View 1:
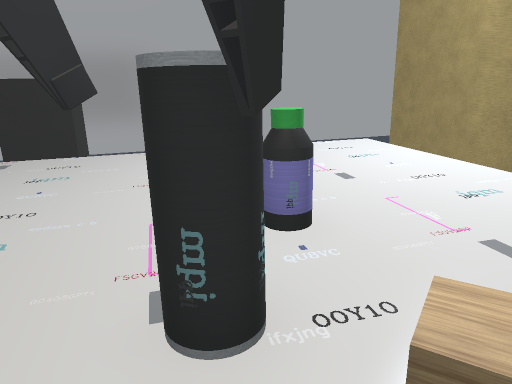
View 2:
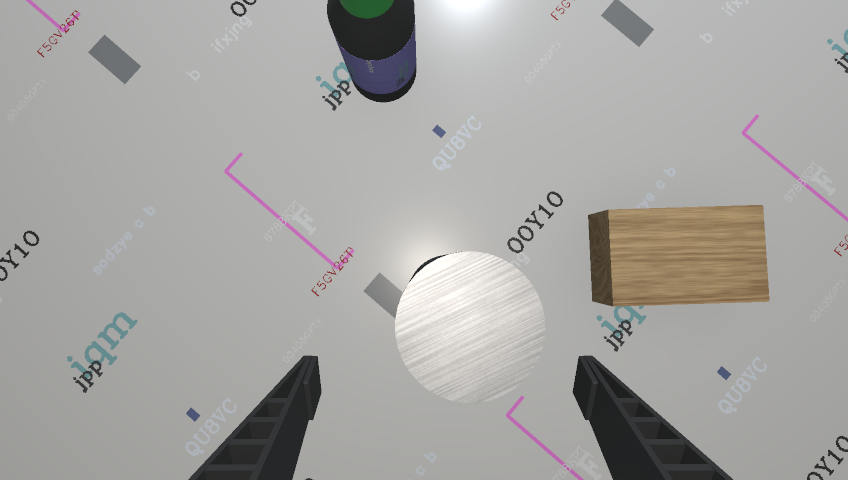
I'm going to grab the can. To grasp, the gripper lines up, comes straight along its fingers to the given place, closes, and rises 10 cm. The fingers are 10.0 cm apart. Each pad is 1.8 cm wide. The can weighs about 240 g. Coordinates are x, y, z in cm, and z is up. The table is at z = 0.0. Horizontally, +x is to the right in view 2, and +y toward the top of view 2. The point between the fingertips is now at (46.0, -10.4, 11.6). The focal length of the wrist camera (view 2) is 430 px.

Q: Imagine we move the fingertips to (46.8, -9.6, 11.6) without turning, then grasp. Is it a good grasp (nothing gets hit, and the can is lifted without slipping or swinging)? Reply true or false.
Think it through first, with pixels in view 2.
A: Open fingertips: (338, 351) and (593, 352)
Their height above the table: 11.6 cm
Way in: clear.
The fingers overlap it by 2.2 cm from their tips.
Width at the pads: 5.1 cm
Once gripped, the pads press on it about 10° from head-on.
Weight: about 240 g
Center of mass: (455, 305)
The pads can hold that.
Answer: true

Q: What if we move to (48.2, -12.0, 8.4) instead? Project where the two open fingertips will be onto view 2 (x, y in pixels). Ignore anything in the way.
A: (383, 389) and (598, 389)

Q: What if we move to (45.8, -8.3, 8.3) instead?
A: (333, 309) and (545, 309)

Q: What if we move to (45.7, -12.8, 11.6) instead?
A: (309, 435) and (566, 435)

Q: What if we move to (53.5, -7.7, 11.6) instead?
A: (510, 303) and (762, 303)

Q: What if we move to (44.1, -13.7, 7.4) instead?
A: (298, 419) and (505, 419)

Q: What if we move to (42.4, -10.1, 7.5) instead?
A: (265, 345) and (470, 345)

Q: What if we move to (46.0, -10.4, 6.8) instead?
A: (342, 348) and (541, 348)

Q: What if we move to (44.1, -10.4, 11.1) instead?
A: (273, 369) and (522, 369)
